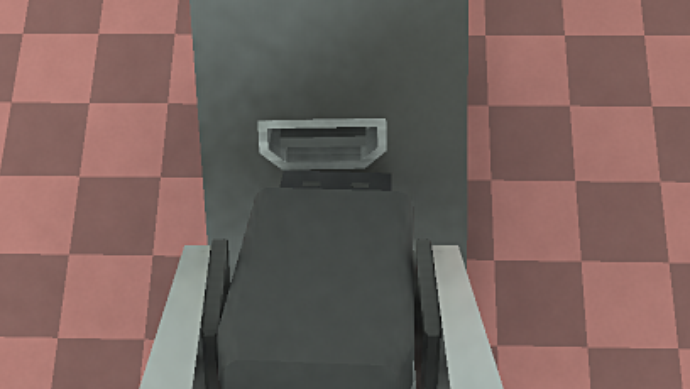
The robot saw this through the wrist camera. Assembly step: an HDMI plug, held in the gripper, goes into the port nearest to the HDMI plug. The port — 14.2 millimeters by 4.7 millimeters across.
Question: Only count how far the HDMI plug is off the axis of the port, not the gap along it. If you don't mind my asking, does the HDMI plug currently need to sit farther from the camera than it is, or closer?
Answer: closer

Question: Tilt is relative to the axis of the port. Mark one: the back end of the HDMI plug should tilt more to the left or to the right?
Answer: right

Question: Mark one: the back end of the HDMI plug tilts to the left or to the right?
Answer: left

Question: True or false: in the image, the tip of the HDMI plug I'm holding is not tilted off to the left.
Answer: True

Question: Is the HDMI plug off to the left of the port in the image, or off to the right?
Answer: It's off to the right.

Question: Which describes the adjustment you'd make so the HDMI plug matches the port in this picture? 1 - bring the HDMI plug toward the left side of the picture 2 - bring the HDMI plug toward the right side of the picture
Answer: 1

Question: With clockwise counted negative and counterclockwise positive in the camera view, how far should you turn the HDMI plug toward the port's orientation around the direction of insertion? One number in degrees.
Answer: +2°

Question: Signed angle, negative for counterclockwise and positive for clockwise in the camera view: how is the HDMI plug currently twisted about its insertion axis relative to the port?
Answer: 2°
